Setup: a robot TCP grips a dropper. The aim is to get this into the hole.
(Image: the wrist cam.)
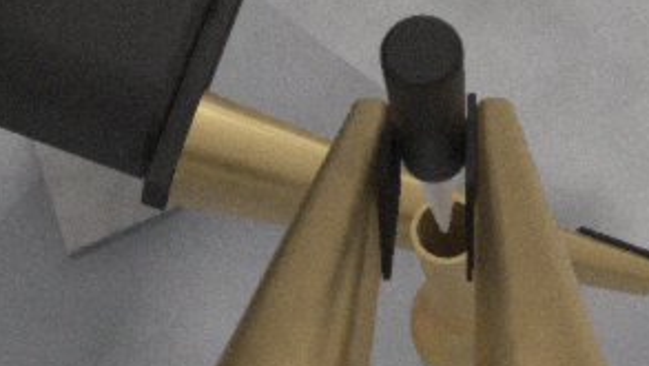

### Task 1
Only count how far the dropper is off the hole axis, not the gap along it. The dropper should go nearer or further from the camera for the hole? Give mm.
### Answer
Further, 4.9 mm.
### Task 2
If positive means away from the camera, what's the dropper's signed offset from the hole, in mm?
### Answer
-4.9 mm
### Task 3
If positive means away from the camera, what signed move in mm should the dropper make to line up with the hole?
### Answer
+4.9 mm
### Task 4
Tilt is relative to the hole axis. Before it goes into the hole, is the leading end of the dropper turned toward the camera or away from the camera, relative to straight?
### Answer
away
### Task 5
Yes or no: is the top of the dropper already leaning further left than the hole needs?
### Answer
no
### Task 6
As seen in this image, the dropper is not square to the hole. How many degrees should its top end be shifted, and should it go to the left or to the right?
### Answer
2 degrees, to the left
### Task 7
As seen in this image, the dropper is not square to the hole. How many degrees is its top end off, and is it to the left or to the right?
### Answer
2 degrees, to the right
